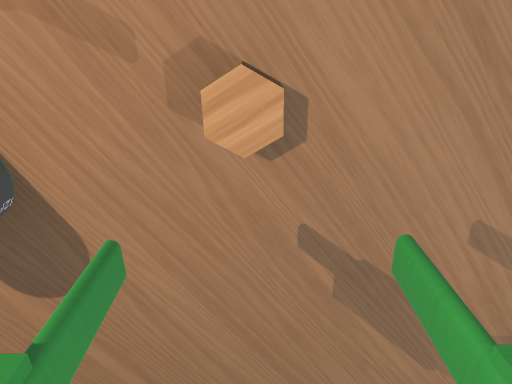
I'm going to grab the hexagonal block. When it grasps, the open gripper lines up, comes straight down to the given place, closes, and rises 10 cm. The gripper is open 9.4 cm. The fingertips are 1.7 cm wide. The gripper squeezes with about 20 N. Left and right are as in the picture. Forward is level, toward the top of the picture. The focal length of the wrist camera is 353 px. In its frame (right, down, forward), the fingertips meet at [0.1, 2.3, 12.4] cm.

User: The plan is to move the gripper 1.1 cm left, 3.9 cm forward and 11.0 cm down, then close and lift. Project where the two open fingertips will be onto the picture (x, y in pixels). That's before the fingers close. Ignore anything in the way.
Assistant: [157, 96] and [316, 92]

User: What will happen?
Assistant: It's held firmly, and lifts cleanly.

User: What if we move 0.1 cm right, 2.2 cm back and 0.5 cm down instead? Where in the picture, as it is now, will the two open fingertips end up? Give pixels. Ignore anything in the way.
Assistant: [140, 298] and [380, 294]

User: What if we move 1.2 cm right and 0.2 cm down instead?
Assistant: [160, 254] and [423, 249]
